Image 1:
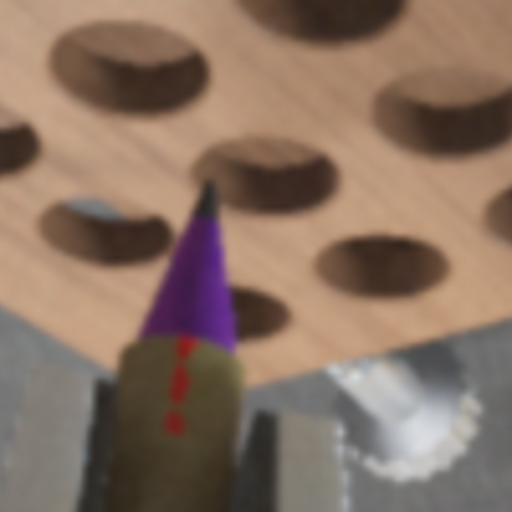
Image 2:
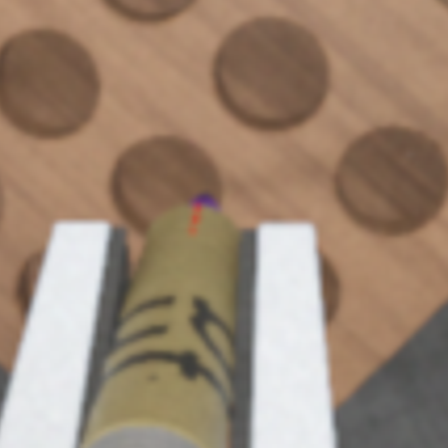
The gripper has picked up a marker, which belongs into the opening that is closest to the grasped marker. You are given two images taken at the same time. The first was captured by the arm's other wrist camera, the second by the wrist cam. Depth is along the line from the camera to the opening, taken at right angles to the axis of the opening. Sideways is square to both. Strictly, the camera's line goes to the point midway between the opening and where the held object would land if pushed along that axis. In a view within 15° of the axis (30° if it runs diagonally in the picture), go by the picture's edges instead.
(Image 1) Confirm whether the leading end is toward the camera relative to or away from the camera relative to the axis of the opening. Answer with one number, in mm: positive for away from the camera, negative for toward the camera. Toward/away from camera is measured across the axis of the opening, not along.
-0.8

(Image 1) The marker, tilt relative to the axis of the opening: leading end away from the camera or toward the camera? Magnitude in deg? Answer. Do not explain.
0 degrees

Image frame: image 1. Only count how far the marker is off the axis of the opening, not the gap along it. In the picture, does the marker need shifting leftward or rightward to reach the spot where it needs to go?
It needs shifting rightward.

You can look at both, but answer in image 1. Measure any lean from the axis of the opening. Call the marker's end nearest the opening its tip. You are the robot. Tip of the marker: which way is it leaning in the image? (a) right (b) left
a

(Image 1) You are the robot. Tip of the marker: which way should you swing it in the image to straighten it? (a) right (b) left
b
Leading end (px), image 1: (209, 183)
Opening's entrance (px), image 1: (266, 180)
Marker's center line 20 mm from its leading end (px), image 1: (185, 349)
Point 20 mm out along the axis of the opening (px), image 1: (254, 346)
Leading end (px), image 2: (206, 196)
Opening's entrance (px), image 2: (165, 192)
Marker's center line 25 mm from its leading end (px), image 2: (192, 262)
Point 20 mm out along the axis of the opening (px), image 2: (143, 243)
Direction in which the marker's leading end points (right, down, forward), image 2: [0.00, -0.21, 0.98]
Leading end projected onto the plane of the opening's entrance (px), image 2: (207, 192)
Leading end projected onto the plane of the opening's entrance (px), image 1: (211, 172)
